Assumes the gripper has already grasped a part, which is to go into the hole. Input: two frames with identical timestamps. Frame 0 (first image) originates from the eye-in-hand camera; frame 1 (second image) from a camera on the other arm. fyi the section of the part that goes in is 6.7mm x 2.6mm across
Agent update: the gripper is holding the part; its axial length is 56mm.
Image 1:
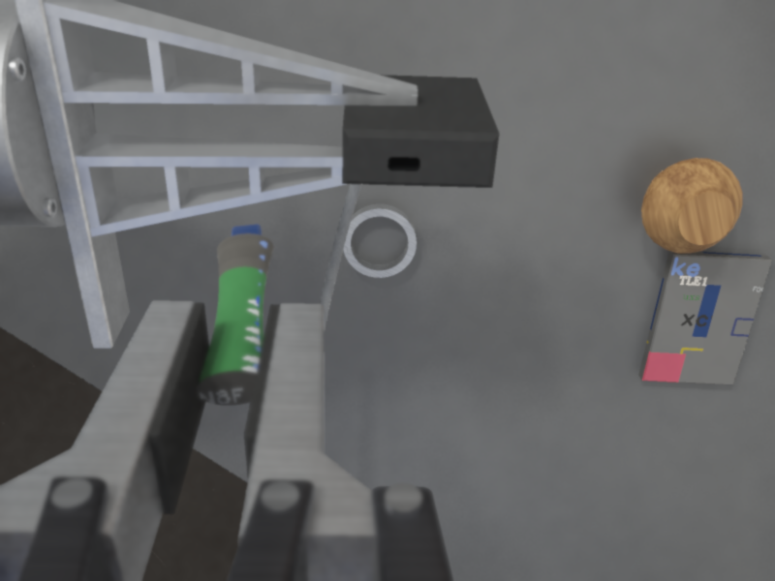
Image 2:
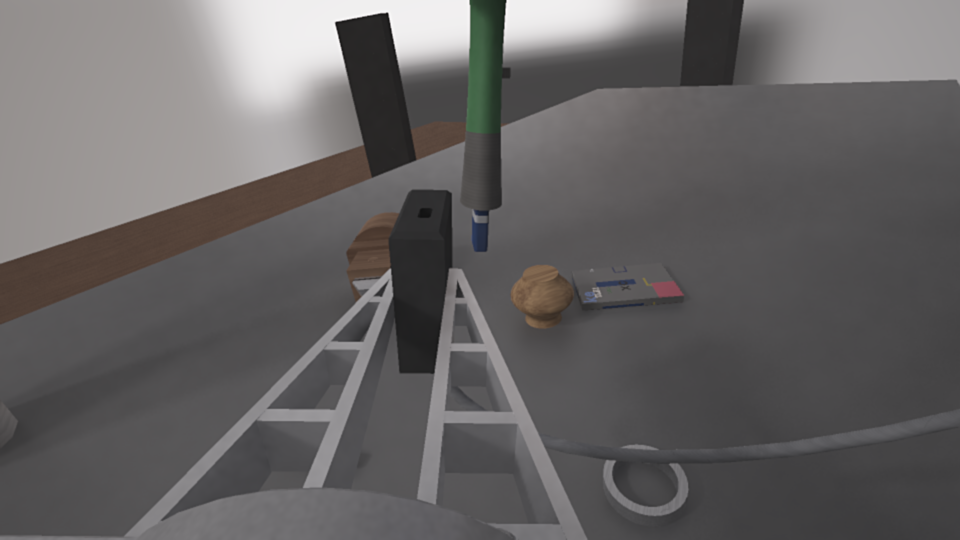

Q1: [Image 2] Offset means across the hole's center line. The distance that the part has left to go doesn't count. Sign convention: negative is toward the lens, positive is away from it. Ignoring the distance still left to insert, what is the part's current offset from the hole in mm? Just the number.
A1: -37.2
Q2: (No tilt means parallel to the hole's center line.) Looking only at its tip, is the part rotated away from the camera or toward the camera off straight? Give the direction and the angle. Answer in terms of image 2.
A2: Toward the camera, 6°
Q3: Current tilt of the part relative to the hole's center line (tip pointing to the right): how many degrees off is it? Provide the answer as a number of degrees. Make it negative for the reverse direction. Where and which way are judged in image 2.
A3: -1
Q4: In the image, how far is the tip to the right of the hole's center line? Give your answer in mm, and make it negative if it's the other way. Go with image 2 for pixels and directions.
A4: +12.1
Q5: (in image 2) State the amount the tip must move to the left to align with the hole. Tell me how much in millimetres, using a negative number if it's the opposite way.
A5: +12.1
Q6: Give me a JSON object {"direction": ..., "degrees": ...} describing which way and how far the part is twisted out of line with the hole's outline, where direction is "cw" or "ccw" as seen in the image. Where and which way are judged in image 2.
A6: {"direction": "ccw", "degrees": 5}
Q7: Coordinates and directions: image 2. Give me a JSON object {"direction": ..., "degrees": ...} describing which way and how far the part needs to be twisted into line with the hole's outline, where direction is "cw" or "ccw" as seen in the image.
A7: {"direction": "cw", "degrees": 5}
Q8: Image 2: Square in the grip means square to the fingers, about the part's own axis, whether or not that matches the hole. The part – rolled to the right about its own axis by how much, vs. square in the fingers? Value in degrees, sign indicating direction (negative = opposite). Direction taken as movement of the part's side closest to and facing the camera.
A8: +5
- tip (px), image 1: (247, 229)
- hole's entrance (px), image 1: (404, 164)
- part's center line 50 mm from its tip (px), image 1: (235, 365)
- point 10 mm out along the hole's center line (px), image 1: (405, 181)
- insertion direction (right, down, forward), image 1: [-0.02, -0.55, 0.84]
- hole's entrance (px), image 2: (425, 212)
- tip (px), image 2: (479, 246)
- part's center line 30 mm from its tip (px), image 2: (485, 78)
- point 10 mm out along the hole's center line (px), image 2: (423, 176)
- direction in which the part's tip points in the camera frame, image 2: [-0.03, 0.92, 0.38]
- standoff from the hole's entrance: 7.2 mm
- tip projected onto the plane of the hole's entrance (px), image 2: (478, 278)
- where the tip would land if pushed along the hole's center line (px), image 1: (251, 215)
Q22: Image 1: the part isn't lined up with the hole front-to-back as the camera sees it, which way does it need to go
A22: forward, toward the camera
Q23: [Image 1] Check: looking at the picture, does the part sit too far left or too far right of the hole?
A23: Too far left
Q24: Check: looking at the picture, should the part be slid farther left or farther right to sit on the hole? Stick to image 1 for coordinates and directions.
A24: Farther right
